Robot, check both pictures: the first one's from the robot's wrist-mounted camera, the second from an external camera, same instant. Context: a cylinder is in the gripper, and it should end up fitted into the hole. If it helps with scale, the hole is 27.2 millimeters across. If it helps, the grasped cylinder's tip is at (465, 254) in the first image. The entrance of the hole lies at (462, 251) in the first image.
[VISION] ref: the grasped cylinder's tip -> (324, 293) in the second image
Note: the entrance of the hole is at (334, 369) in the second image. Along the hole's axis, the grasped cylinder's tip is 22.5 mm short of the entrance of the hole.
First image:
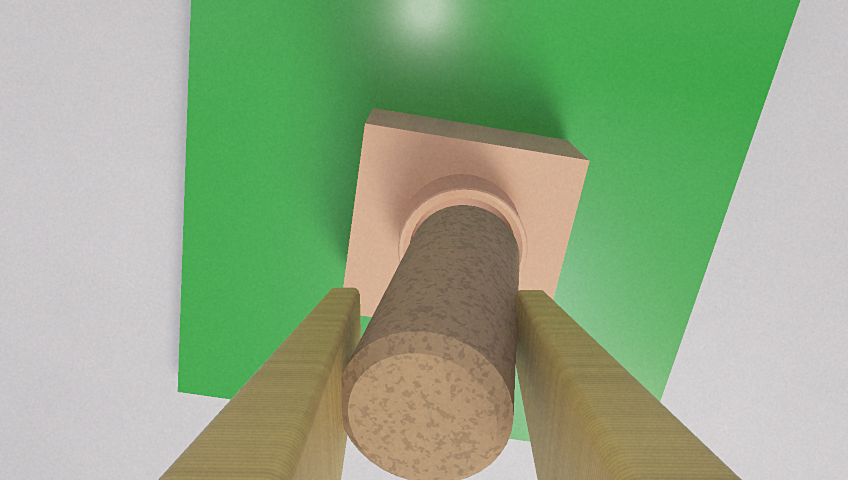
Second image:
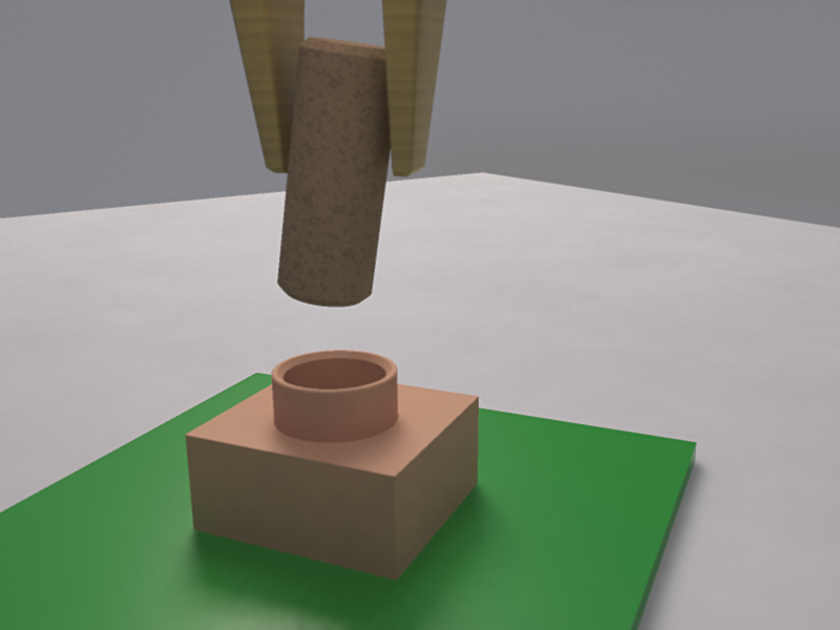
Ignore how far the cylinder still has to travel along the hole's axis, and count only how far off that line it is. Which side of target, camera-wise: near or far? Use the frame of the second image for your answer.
Near.
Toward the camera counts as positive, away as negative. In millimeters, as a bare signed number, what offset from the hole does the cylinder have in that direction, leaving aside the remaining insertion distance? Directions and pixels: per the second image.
7.8
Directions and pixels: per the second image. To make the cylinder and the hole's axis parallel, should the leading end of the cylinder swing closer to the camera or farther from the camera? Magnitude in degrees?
closer, 4°
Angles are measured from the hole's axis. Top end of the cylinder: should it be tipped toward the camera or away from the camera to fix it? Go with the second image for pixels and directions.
away
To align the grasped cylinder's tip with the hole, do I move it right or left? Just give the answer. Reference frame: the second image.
right
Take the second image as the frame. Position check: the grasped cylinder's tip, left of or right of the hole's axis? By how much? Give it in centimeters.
left, 0.20 cm
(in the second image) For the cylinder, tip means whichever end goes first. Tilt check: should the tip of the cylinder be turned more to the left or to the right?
right
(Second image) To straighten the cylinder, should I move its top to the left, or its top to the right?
Top to the left
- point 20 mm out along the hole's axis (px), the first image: (467, 283)
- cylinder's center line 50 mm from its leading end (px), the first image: (432, 378)
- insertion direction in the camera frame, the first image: [0.01, -0.35, 0.94]
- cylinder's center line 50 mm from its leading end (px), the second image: (347, 88)
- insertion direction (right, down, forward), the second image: [0.00, 0.96, 0.28]
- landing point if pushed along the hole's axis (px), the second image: (327, 379)
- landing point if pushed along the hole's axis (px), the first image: (459, 221)
